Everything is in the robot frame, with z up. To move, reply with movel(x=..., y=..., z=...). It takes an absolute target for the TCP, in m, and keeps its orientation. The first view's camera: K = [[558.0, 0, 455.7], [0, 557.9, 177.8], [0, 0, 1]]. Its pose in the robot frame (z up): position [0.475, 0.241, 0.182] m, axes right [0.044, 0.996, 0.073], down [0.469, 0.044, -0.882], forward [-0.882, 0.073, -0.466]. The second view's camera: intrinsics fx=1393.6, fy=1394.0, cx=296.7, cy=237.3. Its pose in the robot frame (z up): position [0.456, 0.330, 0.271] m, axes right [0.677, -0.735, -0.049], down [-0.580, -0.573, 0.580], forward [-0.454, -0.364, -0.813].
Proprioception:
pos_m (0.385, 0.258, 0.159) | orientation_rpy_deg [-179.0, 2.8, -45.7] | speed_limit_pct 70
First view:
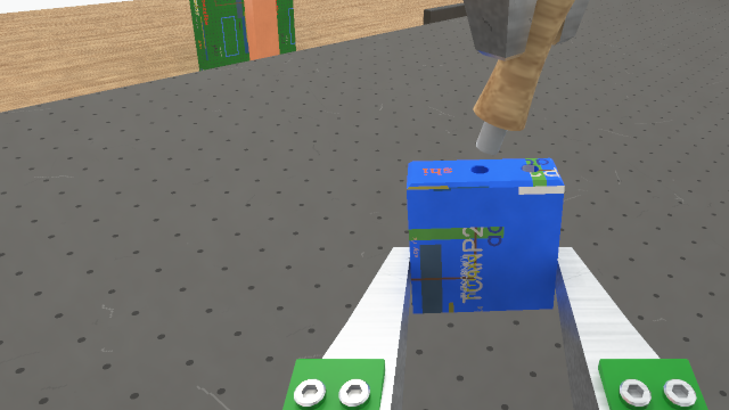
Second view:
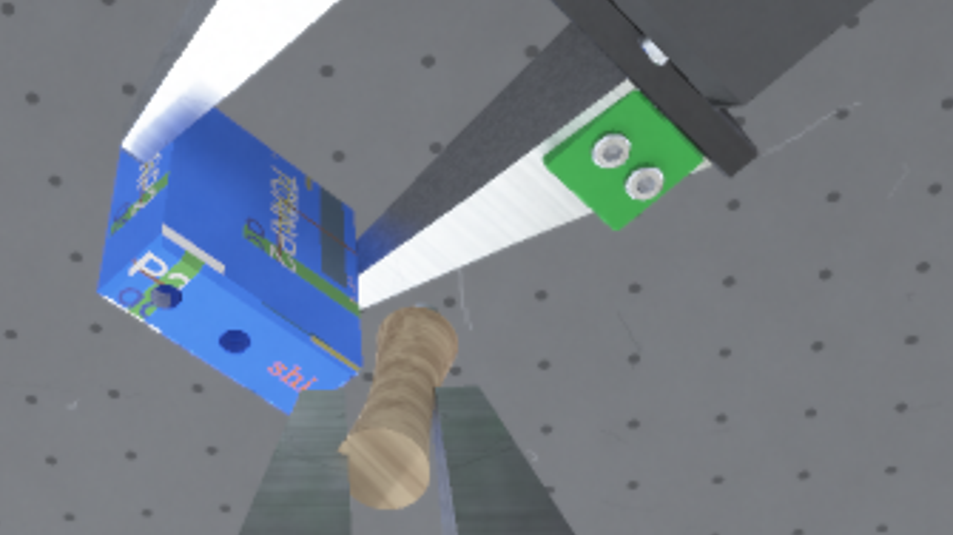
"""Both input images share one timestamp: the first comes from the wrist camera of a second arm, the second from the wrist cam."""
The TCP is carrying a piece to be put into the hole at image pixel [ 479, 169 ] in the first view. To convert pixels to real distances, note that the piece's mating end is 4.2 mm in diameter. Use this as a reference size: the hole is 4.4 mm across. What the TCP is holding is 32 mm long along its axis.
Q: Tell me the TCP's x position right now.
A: 0.385
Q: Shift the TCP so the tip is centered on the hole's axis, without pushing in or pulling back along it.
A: movel(x=0.352, y=0.260, z=0.159)
